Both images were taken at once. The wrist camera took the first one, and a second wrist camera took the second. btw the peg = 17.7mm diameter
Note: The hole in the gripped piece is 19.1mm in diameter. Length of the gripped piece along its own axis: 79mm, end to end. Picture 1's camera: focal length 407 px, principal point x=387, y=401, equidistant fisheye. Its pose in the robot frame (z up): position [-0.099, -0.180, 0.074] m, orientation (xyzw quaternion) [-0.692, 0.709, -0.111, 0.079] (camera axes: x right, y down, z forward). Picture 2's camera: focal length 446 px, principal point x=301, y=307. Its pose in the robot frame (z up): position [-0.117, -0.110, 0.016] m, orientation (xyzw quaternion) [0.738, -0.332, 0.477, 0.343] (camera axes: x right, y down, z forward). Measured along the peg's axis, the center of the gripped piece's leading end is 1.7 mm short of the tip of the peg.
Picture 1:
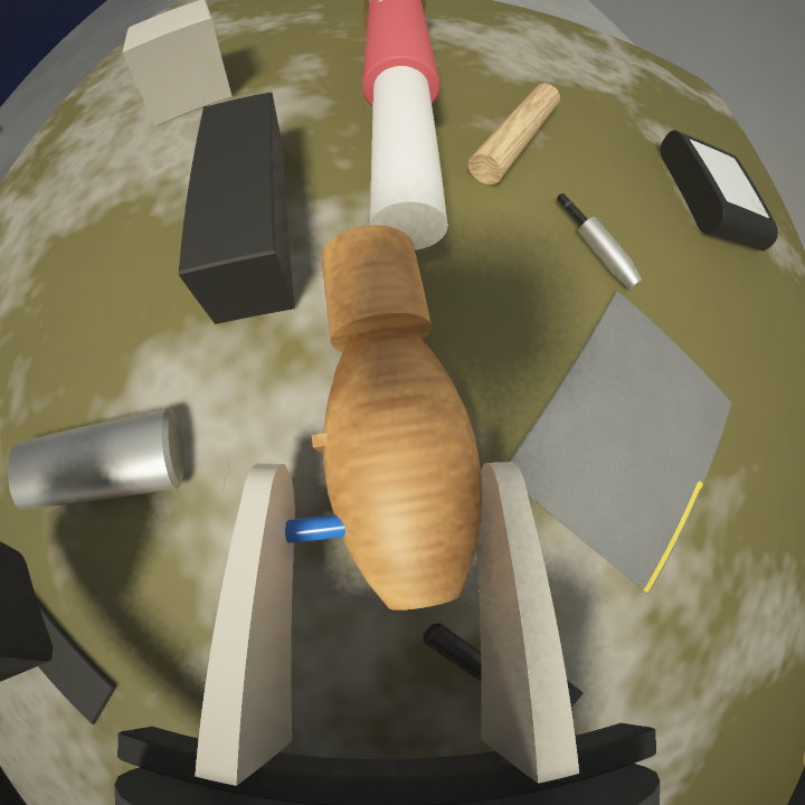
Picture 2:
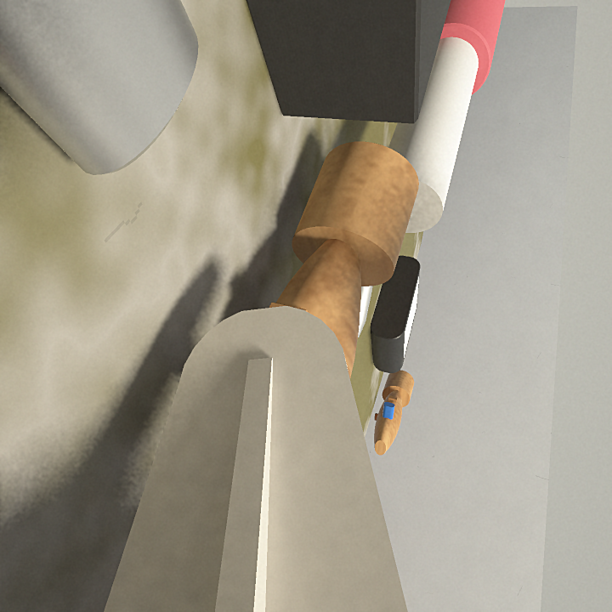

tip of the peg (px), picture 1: x=408, y=227
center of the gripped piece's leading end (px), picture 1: x=367, y=253
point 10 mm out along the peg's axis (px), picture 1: x=410, y=262
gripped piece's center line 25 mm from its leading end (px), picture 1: x=383, y=347
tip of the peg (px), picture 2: x=405, y=207
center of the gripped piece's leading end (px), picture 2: x=370, y=177
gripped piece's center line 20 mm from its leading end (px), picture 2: x=344, y=250
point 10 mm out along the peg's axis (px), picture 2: x=396, y=237
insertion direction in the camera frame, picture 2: [0.33, -0.81, 0.49]
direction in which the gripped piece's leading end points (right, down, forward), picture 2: [0.33, -0.87, 0.36]
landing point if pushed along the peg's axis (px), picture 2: x=372, y=173
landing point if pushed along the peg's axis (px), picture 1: x=367, y=247

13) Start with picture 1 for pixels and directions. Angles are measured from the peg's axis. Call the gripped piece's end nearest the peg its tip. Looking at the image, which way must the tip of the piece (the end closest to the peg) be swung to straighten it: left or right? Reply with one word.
right

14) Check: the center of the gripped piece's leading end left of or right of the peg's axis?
left

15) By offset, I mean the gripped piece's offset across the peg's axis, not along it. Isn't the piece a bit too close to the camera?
No

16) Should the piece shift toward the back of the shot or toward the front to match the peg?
Toward the front

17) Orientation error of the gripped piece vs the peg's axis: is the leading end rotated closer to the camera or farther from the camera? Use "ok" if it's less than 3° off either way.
ok

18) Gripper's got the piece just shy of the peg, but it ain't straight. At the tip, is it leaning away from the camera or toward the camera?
Toward
